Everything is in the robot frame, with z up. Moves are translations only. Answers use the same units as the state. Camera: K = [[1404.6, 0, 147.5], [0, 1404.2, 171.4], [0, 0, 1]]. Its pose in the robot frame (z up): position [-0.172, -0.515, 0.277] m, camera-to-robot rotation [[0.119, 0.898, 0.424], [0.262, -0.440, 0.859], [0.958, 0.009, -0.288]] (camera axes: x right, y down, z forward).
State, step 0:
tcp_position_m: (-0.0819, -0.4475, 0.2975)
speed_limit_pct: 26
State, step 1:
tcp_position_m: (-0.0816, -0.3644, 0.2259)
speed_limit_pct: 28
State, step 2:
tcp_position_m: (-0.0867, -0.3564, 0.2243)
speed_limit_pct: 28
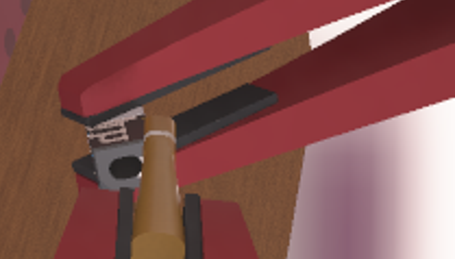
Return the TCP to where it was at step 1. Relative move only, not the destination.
(0.0051, -0.0080, 0.0016)
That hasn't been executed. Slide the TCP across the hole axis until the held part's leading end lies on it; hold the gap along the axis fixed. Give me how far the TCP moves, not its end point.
(0.0089, -0.0021, -0.0051)
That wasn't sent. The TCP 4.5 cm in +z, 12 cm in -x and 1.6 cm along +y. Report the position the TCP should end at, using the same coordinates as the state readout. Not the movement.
(-0.2067, -0.3404, 0.2693)
